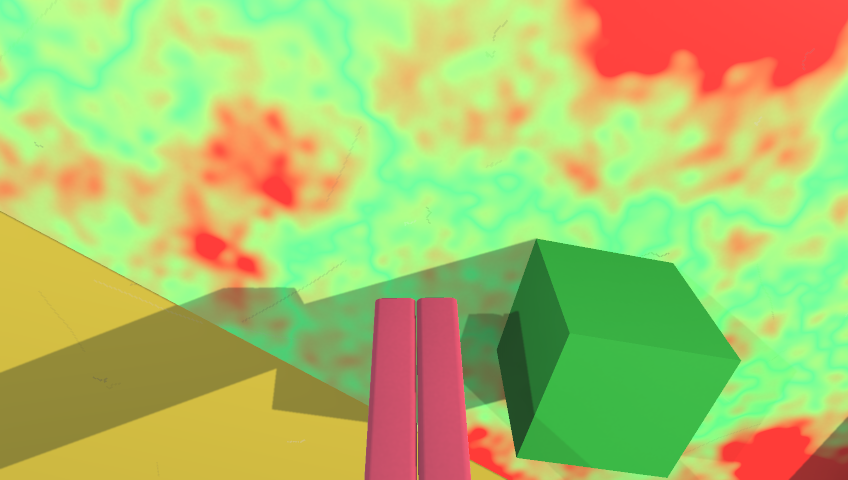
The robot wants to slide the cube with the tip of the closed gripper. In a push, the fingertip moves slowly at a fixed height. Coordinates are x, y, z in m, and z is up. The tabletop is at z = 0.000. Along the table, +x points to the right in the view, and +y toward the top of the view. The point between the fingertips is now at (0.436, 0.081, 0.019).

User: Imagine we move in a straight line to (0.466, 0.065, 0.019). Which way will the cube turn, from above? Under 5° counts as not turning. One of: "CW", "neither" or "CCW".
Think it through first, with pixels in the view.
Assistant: The push goes from (416, 331) to (550, 385).
In the view, it goes mostly right.
The center of mass is at (599, 354). Projected to the push's height, it's at (601, 359).
The push's line passes below the center of mass.
Pushing right, below the center of mass, turns it counterclockwise.
Answer: CCW
